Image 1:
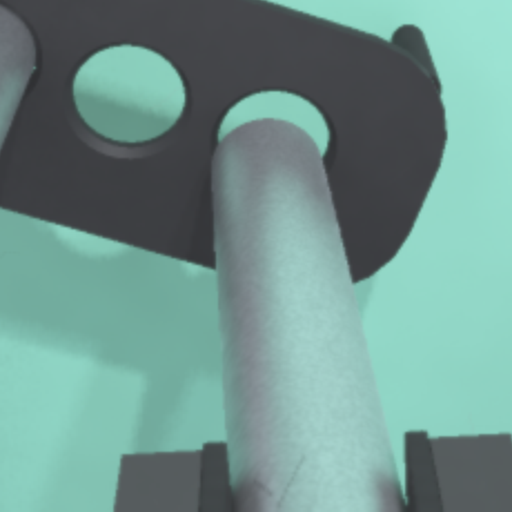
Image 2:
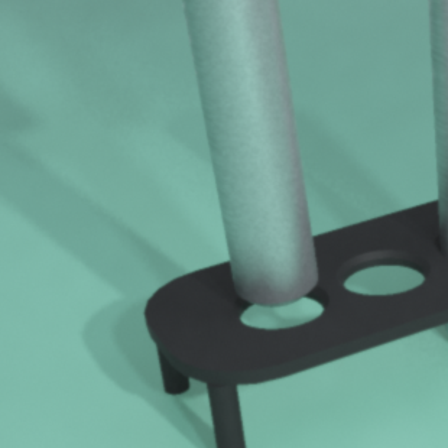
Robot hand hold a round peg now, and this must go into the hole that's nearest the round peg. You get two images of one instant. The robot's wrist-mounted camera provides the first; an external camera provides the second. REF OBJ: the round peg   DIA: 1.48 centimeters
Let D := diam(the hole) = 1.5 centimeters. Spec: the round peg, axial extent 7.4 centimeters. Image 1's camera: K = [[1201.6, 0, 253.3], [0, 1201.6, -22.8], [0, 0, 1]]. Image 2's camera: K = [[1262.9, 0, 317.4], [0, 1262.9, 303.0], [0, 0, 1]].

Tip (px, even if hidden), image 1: (265, 161)
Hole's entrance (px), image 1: (273, 145)
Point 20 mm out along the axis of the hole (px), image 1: (276, 225)
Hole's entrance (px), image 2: (280, 303)
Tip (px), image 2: (278, 290)
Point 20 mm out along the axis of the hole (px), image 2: (268, 200)
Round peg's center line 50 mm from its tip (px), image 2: (233, 19)
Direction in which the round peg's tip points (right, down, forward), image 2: [0.12, 0.84, 0.53]
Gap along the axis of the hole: 2 mm
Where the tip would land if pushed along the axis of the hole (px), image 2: (279, 298)
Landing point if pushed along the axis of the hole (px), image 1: (265, 156)
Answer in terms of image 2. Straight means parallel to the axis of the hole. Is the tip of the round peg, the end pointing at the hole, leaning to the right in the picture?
Yes
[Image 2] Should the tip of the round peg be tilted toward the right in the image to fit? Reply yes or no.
no
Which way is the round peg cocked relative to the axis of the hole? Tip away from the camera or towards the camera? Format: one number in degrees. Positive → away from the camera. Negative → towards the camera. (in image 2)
3
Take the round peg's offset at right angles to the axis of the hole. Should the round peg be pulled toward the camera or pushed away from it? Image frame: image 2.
pulled
